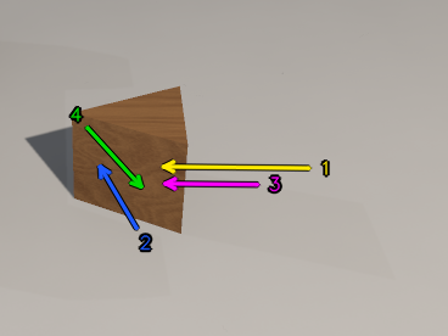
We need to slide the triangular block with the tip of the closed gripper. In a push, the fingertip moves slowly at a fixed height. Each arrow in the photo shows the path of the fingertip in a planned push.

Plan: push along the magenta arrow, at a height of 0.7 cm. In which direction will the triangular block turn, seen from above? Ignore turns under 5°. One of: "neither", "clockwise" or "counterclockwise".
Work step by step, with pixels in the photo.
The push goes from (257, 184) to (165, 183).
In the photo, it goes mostly left.
The center of mass is at (144, 158). Projected to the push's height, it's at (143, 183).
The push's line passes through the center of mass.
Pushing left, through the center of mass, slides it with almost no turn.
Answer: neither
